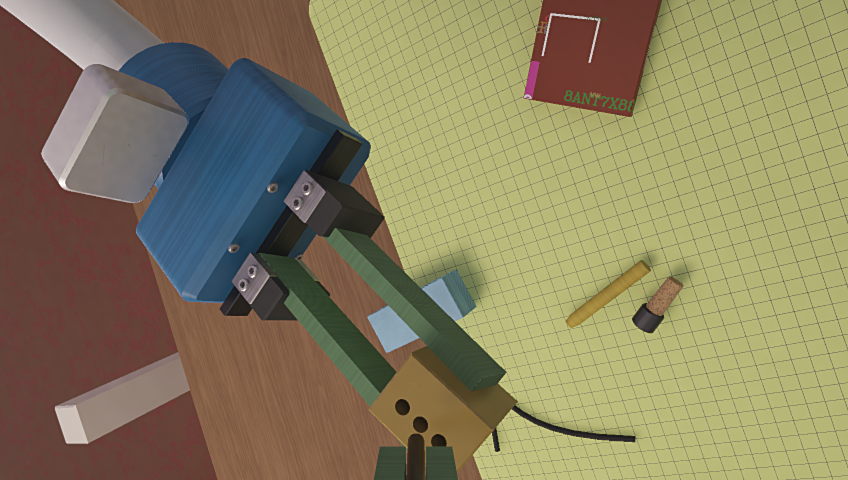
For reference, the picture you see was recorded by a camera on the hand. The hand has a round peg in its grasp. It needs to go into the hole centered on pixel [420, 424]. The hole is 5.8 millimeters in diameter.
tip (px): [416, 441]
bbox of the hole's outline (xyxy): [412, 416, 428, 432]
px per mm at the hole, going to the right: 2.7
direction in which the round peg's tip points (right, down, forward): [-0.01, 0.00, 1.00]
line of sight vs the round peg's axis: 19 degrees
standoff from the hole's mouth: 9.9 mm
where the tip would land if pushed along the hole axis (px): [426, 432]

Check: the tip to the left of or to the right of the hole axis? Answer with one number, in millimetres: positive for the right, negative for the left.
2.4

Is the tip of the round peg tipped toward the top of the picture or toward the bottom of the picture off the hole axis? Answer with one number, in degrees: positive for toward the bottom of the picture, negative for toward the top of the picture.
0

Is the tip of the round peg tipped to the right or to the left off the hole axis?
left

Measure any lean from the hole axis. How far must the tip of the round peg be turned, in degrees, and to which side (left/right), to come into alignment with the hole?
22 degrees, right

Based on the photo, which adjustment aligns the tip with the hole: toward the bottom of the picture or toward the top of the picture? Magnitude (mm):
up, 2.6 mm

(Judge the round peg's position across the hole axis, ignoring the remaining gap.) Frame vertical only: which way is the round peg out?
Toward the bottom
